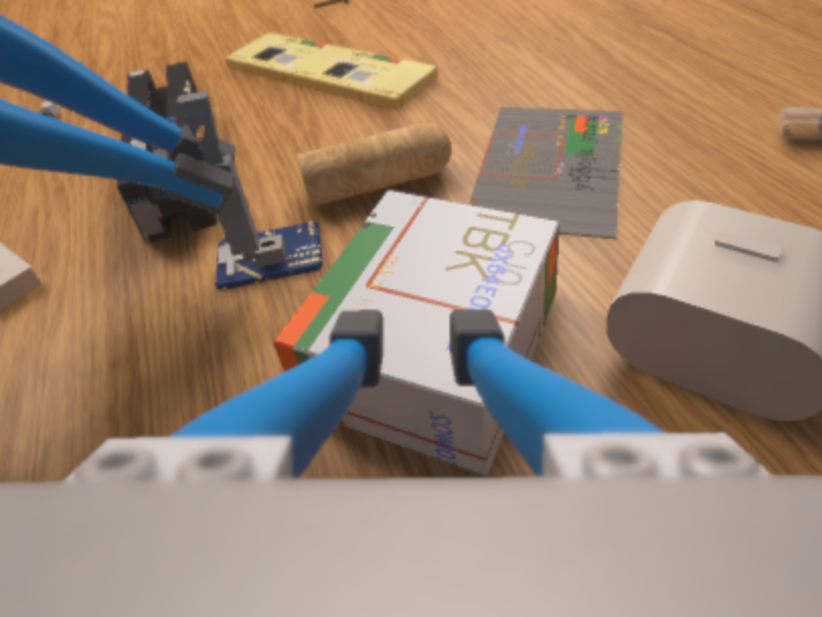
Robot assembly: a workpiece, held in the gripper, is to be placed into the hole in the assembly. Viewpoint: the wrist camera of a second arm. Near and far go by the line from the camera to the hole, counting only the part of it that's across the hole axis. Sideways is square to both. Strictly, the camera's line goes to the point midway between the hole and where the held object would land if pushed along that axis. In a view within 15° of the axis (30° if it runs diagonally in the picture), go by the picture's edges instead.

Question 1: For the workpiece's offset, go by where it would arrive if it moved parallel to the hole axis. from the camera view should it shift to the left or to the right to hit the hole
to the right
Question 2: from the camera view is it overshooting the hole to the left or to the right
to the left
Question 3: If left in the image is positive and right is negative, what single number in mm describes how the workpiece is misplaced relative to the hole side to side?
+7.1 mm
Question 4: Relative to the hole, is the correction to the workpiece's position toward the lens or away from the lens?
Away from the lens
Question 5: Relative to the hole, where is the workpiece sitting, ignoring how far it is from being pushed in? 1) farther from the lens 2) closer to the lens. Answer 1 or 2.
2
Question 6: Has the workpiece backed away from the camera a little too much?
No
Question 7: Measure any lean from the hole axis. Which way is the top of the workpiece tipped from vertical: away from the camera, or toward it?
away
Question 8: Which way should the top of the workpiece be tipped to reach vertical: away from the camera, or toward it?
toward
